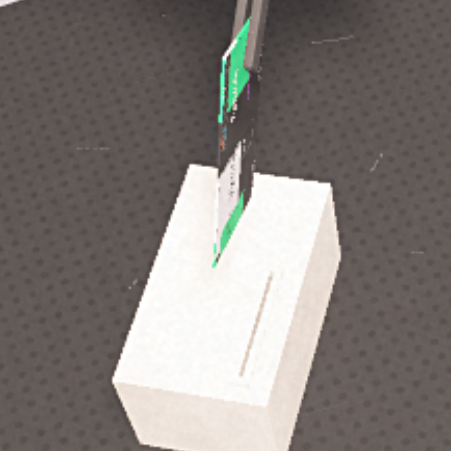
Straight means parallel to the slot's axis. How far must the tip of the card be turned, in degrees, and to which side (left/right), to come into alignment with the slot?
14.4 degrees, right
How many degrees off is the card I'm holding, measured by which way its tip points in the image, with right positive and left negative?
-14.4°
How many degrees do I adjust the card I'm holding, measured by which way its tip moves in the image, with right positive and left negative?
14.4°
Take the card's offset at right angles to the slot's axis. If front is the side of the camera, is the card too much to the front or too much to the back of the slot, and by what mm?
Too much to the front, 10 mm.
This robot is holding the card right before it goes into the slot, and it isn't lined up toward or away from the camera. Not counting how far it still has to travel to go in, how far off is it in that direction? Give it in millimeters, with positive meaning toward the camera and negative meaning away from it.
+10 mm
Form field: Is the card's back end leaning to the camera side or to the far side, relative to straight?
The back end leans 19.5° to the far side.
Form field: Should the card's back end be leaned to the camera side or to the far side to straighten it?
The back end should be leaned 19.5° to the camera side.
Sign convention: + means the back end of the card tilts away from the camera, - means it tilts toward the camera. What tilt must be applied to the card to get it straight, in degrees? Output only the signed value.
-19.5
